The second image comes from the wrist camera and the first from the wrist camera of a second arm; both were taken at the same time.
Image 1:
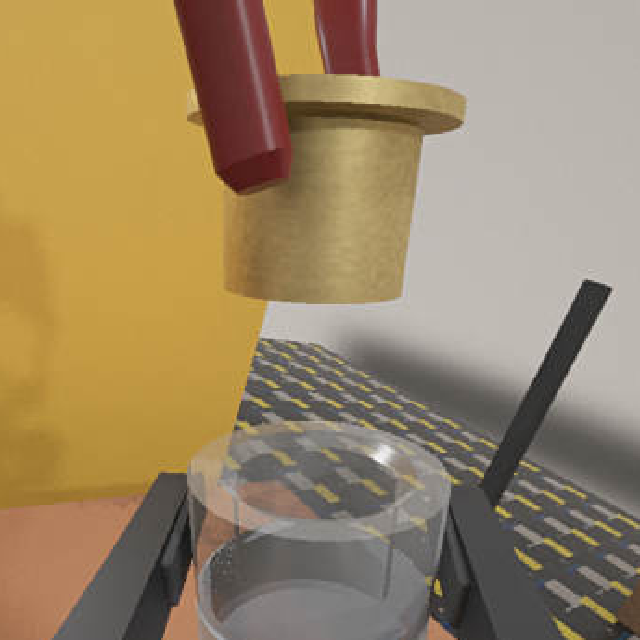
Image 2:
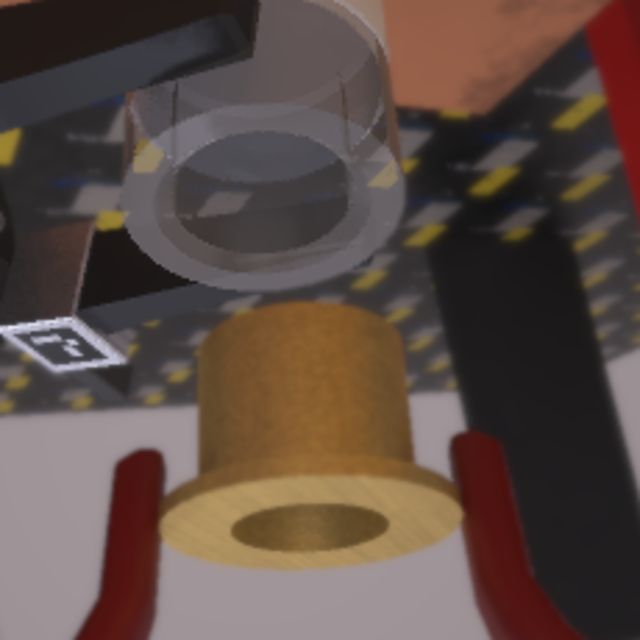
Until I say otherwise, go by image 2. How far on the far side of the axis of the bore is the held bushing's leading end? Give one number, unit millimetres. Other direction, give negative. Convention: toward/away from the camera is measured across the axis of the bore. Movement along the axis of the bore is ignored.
-3
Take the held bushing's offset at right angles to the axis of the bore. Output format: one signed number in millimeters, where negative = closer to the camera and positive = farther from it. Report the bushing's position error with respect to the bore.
-3
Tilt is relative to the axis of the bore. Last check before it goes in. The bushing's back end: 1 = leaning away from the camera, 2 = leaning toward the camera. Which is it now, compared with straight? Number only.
1
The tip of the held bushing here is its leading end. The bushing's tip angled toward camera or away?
toward
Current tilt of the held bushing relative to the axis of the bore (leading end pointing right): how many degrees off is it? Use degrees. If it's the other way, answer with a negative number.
0
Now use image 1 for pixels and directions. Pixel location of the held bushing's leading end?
(311, 288)
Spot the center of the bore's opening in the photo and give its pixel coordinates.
(316, 467)
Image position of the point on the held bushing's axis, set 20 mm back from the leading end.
(323, 107)
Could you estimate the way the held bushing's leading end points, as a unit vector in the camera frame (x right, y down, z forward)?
[-0.03, 0.91, 0.42]
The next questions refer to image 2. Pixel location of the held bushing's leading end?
(299, 356)
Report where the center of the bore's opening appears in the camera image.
(262, 210)
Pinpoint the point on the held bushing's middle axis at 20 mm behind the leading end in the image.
(309, 526)
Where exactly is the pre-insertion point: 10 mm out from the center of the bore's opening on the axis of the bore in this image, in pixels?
(265, 274)
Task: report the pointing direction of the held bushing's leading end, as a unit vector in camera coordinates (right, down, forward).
[-0.03, -0.91, 0.42]
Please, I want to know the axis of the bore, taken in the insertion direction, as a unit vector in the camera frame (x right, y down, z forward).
[-0.02, -0.89, 0.45]
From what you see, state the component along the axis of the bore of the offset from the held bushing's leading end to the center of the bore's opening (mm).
24 mm
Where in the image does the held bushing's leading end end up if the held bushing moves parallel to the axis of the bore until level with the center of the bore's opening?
(291, 191)
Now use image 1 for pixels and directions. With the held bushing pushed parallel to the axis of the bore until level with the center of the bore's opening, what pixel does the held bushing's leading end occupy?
(305, 453)
